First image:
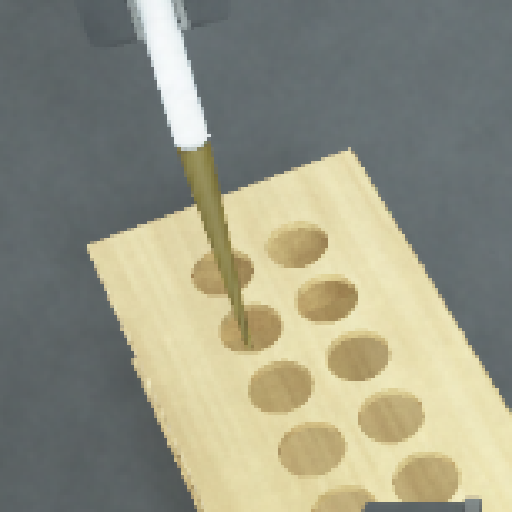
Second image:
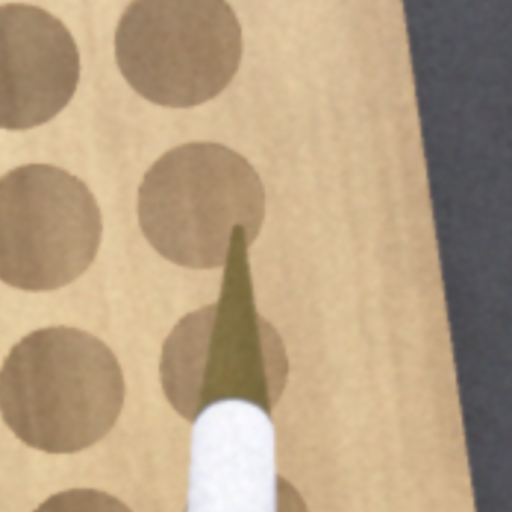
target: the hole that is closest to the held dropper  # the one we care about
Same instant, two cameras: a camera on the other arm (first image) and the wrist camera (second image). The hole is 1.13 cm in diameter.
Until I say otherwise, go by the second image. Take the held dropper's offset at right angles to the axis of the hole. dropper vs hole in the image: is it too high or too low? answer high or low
low
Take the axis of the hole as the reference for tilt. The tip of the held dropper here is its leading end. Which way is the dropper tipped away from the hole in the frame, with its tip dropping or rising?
rising
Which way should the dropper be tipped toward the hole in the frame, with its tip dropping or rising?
dropping
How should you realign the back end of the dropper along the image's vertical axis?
Tilt it up
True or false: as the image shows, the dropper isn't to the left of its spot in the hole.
True
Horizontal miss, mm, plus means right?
3.2 mm
